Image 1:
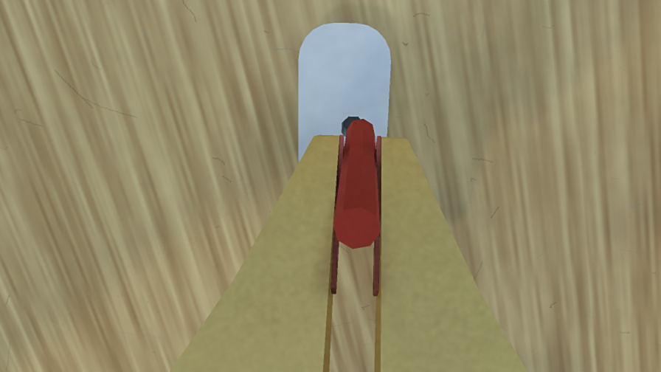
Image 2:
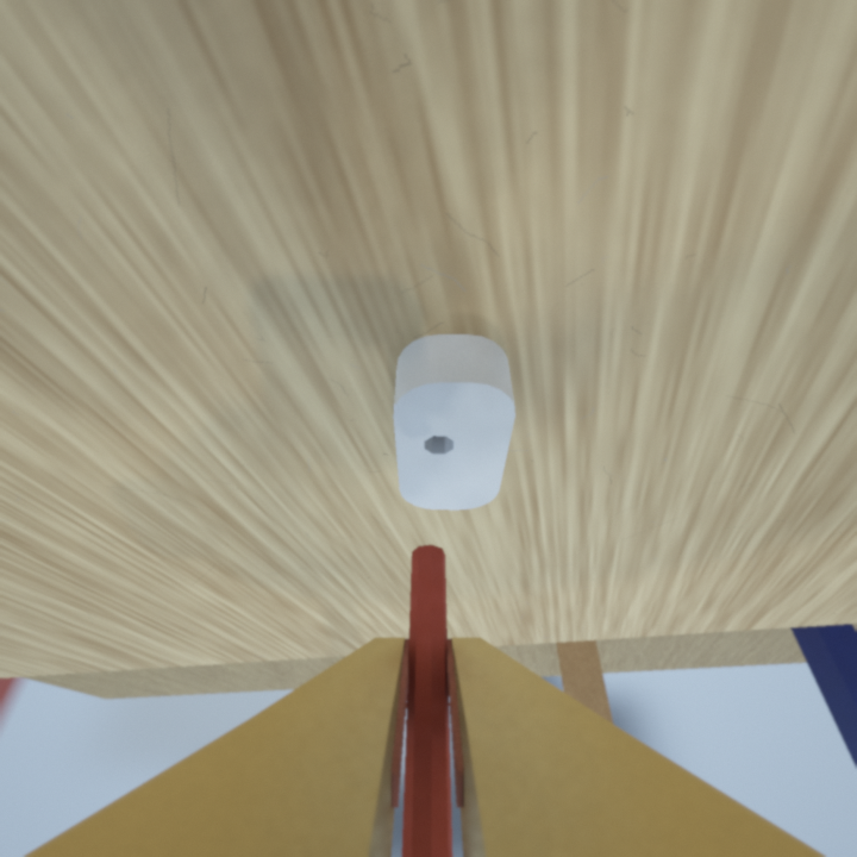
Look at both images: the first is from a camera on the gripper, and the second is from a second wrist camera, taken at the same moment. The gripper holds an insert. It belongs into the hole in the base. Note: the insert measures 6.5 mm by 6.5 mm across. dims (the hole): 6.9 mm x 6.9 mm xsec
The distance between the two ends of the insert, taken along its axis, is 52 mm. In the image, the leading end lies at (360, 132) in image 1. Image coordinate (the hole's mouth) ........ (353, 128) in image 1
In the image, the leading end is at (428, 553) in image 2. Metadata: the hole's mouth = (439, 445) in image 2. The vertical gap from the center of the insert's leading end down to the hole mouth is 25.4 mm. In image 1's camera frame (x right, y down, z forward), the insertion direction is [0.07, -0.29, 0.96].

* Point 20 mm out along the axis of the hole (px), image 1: (351, 142)
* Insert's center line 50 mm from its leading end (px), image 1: (357, 222)
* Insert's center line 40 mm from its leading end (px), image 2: (427, 799)
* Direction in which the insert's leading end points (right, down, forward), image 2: [0.00, -0.71, 0.70]
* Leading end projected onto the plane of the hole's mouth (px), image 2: (429, 454)
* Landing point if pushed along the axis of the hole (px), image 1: (361, 116)

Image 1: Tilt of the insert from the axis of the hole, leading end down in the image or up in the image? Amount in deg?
Up, 4.9 deg

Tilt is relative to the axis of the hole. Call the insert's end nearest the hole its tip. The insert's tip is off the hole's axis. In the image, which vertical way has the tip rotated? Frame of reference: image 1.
Up

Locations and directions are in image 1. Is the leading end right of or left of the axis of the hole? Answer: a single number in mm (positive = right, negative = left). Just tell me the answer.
2.4

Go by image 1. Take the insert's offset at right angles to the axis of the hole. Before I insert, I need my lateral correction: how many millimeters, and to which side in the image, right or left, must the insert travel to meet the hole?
2.4 mm, left

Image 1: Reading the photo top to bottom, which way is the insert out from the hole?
Toward the top

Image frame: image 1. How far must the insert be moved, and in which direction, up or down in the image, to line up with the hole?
3.6 mm down
